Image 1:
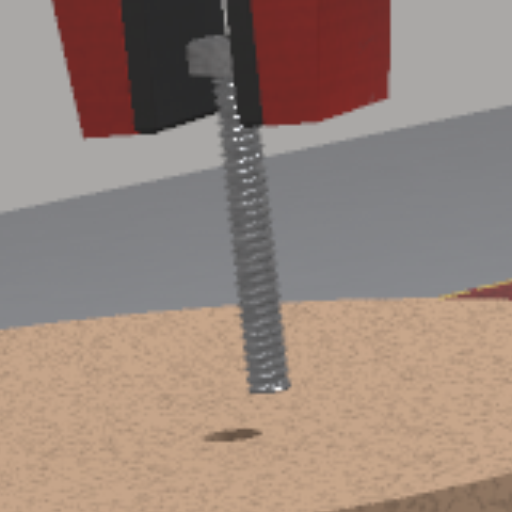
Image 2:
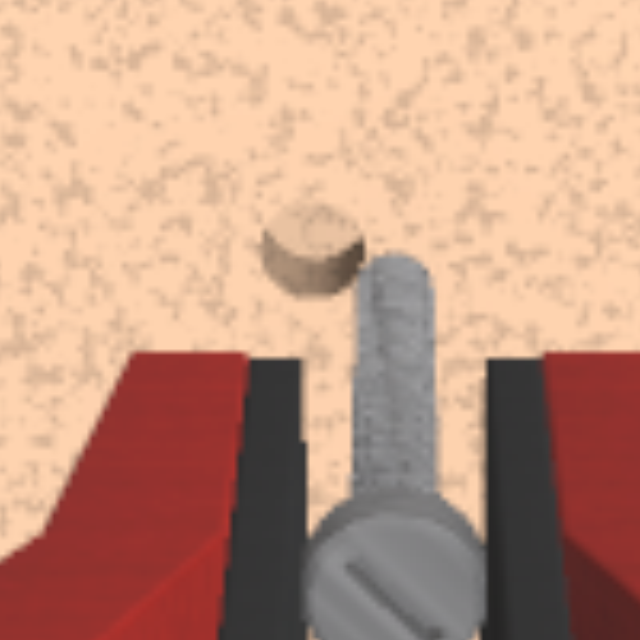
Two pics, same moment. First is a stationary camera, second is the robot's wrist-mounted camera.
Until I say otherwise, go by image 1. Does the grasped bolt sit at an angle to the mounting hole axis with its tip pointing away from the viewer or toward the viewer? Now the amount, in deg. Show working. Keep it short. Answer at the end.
If it were straight, the grasped bolt would be seen about 80° from end-on
It's seen about 80° from end-on
Its tail end leans 80 - 80 = 0°
Answer: 0 degrees

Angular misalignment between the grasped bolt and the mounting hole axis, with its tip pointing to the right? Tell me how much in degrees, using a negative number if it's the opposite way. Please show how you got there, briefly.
Tip at (269, 390)
20 mm back along its center line: (244, 167)
If it were straight, that would be at (244, 167)
The difference has a component of 0.0 px to the right
At about 11.54 px/mm, that's 0.0 / 11.54 = 0.0 mm
Its tail end leans asin(0.0 / 20) = 0° that way
Answer: 0

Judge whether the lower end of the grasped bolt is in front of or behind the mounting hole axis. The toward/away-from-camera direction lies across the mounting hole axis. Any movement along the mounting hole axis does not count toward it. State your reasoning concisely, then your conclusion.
Image 1: tip at (269, 390), mounting hole at (231, 435)
Image 2: tip at (394, 287), mounting hole at (312, 250)
Let g be the gap along the axis, d the offset away from image 1's camera, and s the offset to the right in image 1
s ≈ 3.8 mm
In image 1 it looks 3.7 mm out along the axis: 0.98 g + 0.19 d = 3.7
In image 2 it looks 1.5 mm out along the axis: 0.39 g - 0.81 d - 0.44 s = 1.5
Solving: g = 4.1 mm, d = -1.9 mm
Answer: in front
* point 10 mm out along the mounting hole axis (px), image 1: (219, 325)
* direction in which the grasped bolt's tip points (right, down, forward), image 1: [0.13, 0.98, 0.13]
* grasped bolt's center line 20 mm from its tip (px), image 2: (394, 470)
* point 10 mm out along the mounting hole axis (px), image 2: (307, 331)
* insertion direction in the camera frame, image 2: [0.00, -0.49, 0.87]
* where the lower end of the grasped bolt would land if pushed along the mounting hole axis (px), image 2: (394, 254)
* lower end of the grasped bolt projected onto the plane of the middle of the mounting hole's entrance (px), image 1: (274, 435)
